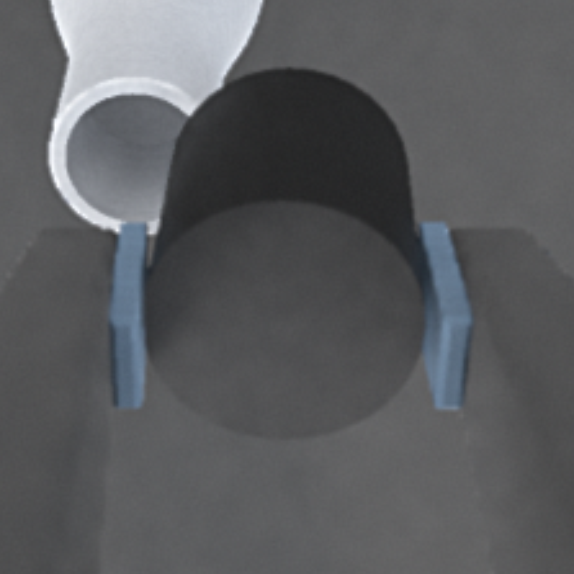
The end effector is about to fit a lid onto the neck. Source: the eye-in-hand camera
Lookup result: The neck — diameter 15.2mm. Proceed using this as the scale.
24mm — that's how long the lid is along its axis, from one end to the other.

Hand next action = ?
Tilt the lid's back end 4° right, pivoting on its leading end. Shift the lid 13.4 mm left and 0.9 mm to the near side. Then guide it straight on.
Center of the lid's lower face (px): (289, 177)
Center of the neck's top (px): (136, 159)
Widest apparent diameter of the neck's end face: 173 px
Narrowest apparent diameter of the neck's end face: 156 px
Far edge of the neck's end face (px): (138, 236)
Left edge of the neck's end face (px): (49, 159)
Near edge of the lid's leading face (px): (293, 66)
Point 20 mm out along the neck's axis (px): (122, 273)
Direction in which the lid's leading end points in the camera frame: [0.07, -0.55, 0.83]
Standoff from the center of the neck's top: 1.5 mm
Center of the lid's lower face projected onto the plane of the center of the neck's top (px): (288, 169)
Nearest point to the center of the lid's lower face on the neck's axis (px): (135, 167)
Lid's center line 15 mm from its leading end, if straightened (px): (297, 262)
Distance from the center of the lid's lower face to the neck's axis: 13.4 mm
